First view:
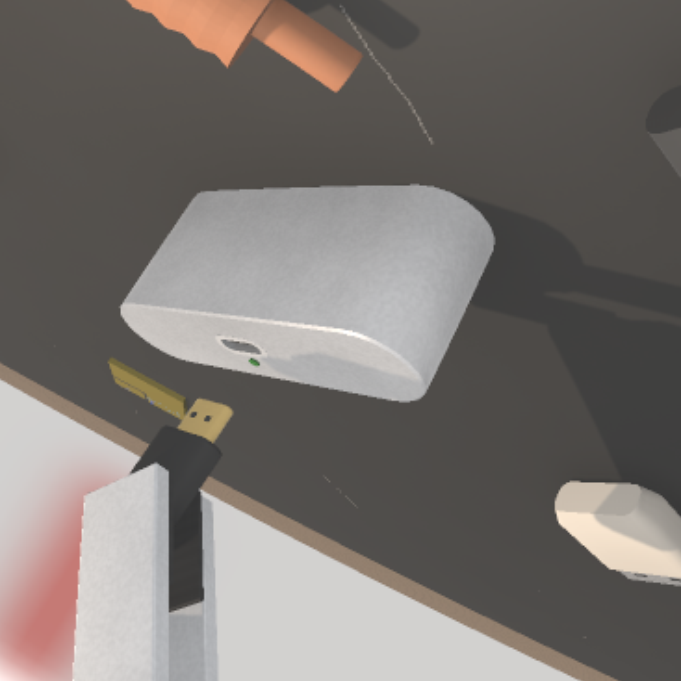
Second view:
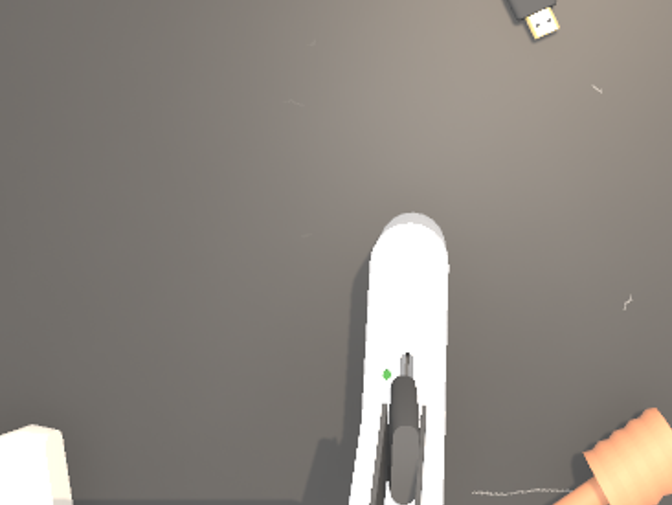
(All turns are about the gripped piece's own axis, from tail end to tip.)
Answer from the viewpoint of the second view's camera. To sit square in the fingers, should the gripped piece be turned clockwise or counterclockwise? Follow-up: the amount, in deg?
0°
